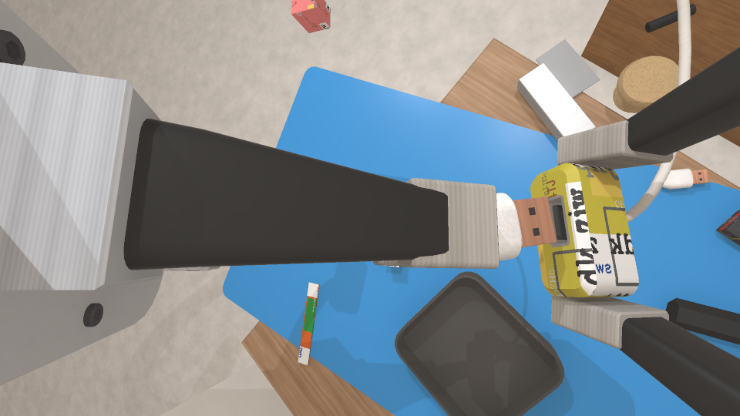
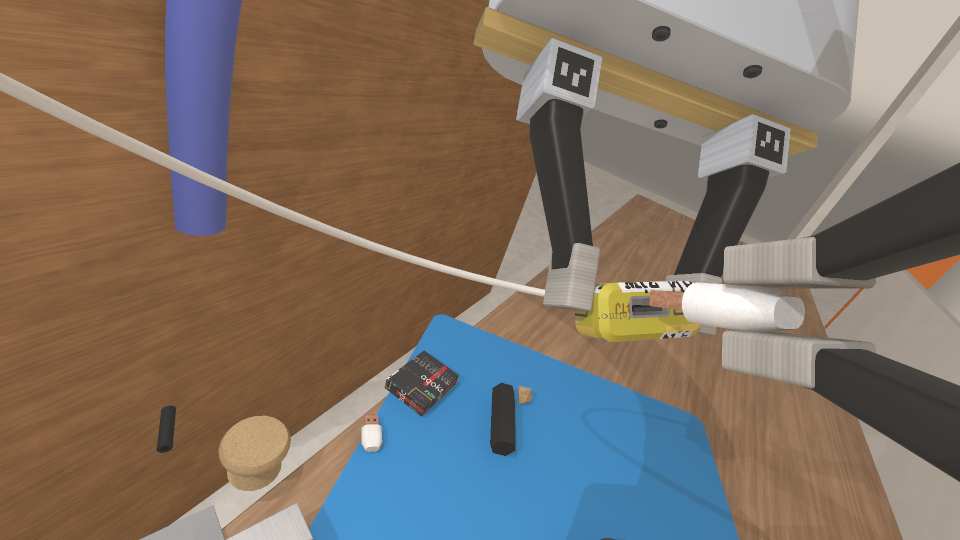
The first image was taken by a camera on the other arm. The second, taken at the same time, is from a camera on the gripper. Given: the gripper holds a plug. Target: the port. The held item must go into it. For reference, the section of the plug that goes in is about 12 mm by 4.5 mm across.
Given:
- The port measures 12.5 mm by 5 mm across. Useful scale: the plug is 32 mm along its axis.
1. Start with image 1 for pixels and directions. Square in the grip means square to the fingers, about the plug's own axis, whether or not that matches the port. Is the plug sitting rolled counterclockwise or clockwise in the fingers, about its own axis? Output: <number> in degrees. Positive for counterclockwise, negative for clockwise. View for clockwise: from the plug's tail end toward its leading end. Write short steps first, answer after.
Across its leading end, its midline runs from [541, 197] to [551, 242]
Square in the fingers, that would run from [542, 197] to [551, 242]
So it's rolled about 0°
Answer: 0

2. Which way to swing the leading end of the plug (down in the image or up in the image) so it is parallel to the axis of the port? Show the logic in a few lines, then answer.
Leading end at [546, 219]
10 mm back along its center line: [513, 224]
If it were straight, that would be at [514, 217]
The difference has a component of 6.5 px down in the image
At about 3.89 px/mm, that's 6.5 / 3.89 = 1.7 mm
Its tail end leans asin(1.7 / 10) = 10° that way, so its leading end points up in the image
Answer: down

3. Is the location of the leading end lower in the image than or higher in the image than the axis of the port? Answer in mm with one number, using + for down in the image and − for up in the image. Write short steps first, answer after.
Leading end at [546, 219], port at [556, 221]
Gap along the axis ≈ 5.8 mm
Pushed straight in, it lands at [564, 221]
Its miss has a component of 0.7 px up in the image
Scale that way ≈ 3.66 px/mm
Offset = 0.7 / 3.66 = 0.2 mm
Answer: -0.2

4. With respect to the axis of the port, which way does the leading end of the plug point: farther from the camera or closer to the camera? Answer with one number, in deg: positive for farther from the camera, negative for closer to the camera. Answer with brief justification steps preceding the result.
If it were straight, the plug would be seen about 46° from end-on
It's seen about 49° from end-on
Its tail end leans 49 - 46 = 3° farther from the camera, so its leading end points closer to the camera
Answer: -3

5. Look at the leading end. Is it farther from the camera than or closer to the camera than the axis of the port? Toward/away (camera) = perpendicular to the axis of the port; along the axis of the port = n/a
closer
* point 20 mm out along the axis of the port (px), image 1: [494, 217]
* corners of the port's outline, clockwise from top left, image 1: [546, 201], [560, 197], [567, 242], [552, 244]
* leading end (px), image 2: [664, 298]
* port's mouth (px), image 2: [650, 306]
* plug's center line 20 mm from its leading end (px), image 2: [733, 306]
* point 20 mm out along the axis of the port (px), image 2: [703, 309]
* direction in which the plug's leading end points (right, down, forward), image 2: [-0.42, -0.03, 0.91]
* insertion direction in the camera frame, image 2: [-0.28, 0.04, 0.96]
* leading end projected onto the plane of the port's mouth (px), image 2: [650, 298]

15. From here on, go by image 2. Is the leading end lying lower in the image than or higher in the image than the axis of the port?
higher

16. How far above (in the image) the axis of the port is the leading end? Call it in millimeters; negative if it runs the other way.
2.4
